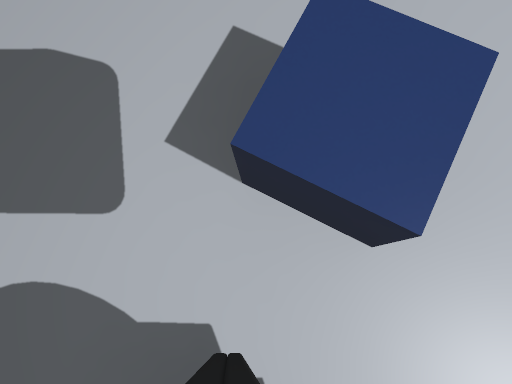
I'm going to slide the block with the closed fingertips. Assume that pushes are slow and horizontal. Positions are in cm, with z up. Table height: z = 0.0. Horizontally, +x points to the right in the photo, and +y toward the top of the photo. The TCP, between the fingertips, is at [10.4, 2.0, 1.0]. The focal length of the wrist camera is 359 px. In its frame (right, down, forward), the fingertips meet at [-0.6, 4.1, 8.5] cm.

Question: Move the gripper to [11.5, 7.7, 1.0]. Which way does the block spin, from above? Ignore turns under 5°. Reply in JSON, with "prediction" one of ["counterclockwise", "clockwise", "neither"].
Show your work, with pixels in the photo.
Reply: The push goes from [229, 366] to [273, 139].
In the photo, it goes mostly up.
The center of mass is at [349, 128]. Projected to the push's height, it's at [343, 138].
The push's line passes left of the center of mass.
Pushing up, left of the center of mass, turns it clockwise.
Answer: {"prediction": "clockwise"}
